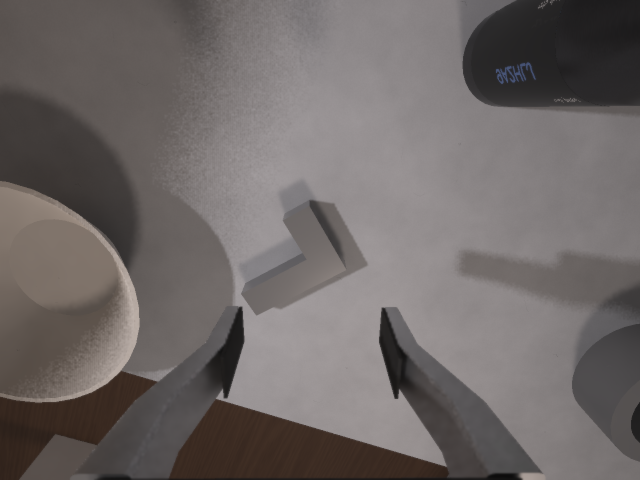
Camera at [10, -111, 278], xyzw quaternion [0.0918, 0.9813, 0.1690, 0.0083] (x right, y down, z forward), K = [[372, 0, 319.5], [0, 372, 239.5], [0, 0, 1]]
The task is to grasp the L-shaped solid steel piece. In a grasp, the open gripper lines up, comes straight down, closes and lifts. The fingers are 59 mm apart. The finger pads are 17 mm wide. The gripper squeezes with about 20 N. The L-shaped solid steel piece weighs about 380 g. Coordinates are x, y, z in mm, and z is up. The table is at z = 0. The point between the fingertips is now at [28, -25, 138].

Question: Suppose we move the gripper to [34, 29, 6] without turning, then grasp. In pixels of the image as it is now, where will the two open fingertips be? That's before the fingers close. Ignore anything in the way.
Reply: [280, 292] and [353, 293]

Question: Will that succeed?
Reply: No.

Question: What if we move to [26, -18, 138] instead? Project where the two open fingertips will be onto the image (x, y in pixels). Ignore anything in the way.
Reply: [250, 336] and [385, 337]

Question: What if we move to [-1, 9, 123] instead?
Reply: [322, 355] and [440, 355]

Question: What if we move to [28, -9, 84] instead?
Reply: [266, 295] and [367, 296]

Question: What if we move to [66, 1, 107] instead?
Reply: [196, 344] and [305, 345]
